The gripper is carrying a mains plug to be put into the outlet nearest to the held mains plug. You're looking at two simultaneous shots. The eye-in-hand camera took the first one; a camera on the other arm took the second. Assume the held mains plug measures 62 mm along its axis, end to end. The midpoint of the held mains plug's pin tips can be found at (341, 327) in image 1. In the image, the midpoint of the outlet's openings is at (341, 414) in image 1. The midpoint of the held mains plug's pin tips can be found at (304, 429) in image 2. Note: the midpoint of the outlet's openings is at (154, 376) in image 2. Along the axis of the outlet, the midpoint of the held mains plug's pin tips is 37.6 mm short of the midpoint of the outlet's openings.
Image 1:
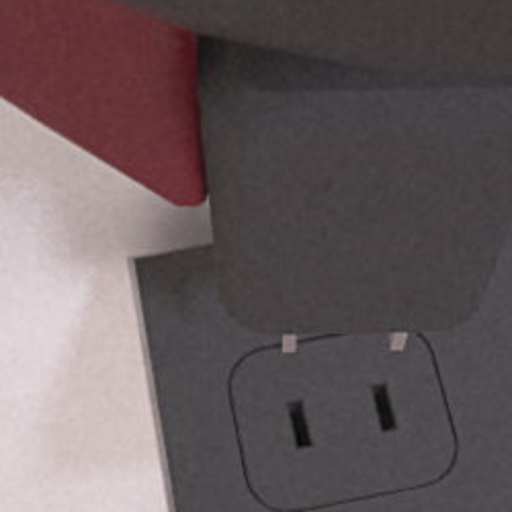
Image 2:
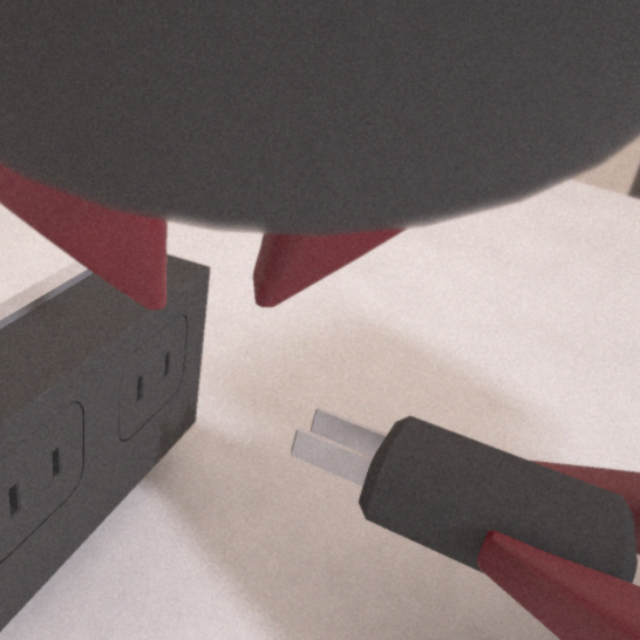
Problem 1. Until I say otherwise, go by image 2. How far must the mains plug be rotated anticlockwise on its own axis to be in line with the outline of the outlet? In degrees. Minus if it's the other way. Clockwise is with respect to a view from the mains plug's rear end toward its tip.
10
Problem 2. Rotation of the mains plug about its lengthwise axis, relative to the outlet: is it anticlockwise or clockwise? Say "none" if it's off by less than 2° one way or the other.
clockwise
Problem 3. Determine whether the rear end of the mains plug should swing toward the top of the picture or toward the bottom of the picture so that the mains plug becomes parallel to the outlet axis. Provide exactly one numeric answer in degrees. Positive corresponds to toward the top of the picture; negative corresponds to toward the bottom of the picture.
1
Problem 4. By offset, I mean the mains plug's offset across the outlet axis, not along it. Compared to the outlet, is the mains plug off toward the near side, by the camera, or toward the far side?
Toward the far side, 1 mm.
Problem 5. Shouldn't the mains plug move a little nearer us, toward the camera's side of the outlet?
Yes
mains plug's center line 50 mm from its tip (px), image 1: (370, 105)
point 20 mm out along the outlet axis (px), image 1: (348, 371)
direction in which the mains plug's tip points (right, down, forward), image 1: [0.02, 0.47, 0.88]
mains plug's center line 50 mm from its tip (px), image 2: (552, 533)
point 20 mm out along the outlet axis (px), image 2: (228, 405)
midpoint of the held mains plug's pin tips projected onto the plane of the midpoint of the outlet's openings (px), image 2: (158, 373)
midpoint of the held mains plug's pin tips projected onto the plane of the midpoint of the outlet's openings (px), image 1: (330, 416)
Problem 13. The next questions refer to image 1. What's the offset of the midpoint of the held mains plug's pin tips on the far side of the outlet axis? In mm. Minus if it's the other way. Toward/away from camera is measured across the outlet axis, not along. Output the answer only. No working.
-1
